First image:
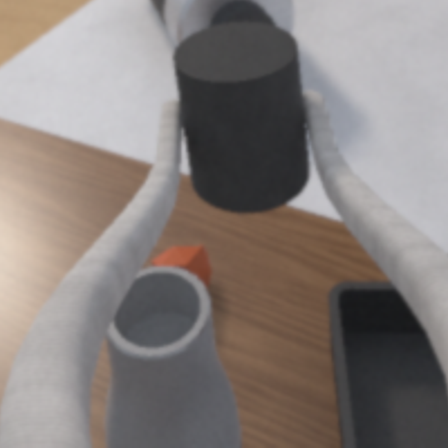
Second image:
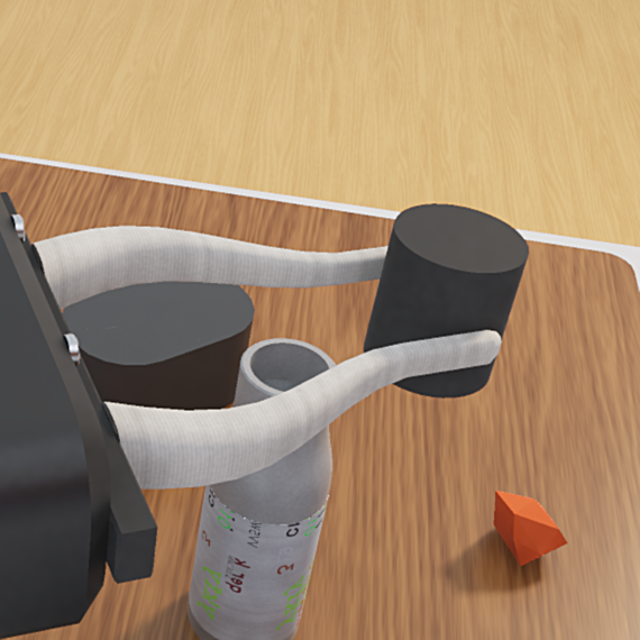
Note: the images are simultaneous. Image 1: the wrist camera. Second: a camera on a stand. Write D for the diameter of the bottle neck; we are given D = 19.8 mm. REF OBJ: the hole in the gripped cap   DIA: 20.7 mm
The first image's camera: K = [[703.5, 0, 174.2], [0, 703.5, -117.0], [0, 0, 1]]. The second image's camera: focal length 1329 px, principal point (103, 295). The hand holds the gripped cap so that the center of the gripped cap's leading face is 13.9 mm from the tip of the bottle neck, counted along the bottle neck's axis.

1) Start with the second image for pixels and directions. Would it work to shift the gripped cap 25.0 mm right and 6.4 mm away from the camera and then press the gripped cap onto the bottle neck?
Not yet. That move goes the wrong way. Swing the gripped cap's top 3° towards the camera, pivoting on its bottom. Shift the gripped cap 25.0 mm left and 6.4 mm away from the camera. Then guide it straight on.
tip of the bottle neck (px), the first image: (156, 307)
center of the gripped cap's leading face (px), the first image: (250, 173)
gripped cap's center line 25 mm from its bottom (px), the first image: (235, 59)
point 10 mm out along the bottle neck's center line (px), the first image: (150, 263)
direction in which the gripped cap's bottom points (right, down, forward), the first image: [0.13, 0.96, 0.23]
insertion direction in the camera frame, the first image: [0.10, 0.96, 0.27]
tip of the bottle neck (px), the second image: (289, 367)
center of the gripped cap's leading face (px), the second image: (426, 360)
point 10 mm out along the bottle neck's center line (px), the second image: (297, 327)
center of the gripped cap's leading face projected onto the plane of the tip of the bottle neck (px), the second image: (411, 416)
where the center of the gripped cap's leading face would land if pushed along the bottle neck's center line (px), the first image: (254, 230)

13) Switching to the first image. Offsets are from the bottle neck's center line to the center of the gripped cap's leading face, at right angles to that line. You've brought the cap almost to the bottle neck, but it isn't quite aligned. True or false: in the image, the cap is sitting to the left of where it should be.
False

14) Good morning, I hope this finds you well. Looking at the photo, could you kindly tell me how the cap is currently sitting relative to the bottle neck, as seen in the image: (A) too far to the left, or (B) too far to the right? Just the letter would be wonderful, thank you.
B
